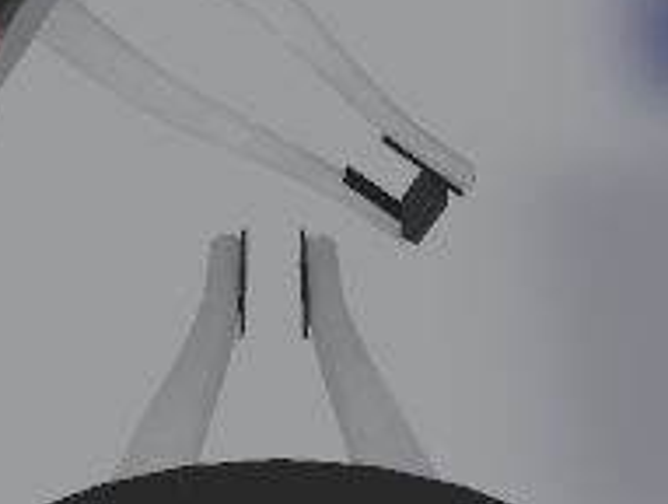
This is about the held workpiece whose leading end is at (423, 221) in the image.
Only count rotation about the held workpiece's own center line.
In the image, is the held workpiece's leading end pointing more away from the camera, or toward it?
Toward
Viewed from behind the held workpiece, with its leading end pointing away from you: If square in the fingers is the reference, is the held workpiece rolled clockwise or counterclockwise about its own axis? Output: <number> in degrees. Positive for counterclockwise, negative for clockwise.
-8
